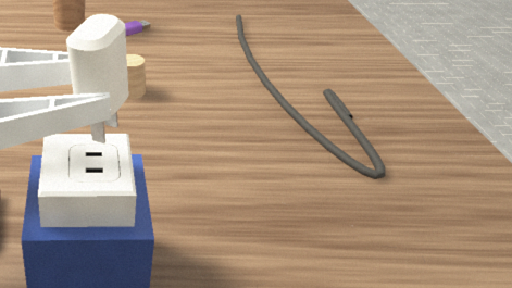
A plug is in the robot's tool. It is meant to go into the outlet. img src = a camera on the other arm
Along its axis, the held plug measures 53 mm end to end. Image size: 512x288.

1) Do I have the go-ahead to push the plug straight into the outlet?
Not yet. Swing the plug's upper end 5 degrees right and 4 degrees away from the camera, pivoting on its tip. Turn it 29 degrees counterclockwise, as seen from its upper end. Move the plug 5.3 mm left. Then push it straight in.
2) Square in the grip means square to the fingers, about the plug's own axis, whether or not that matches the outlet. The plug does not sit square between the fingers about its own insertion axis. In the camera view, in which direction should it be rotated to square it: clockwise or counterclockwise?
Counterclockwise
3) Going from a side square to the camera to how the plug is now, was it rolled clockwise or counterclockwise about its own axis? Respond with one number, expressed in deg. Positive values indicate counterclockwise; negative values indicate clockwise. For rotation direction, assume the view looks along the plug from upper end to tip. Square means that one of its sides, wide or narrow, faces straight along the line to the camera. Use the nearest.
-30
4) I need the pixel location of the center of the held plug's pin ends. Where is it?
[105, 133]
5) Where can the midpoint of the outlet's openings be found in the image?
[93, 162]
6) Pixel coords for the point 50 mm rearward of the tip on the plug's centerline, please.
[96, 34]
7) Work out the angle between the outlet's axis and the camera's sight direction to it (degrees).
53 degrees
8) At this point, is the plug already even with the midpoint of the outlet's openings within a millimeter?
no
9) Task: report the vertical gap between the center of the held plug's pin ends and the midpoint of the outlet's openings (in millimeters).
16.2 mm
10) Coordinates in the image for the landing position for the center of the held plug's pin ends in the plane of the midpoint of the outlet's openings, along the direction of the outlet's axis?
[105, 162]
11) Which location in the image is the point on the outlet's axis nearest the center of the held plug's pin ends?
[93, 133]
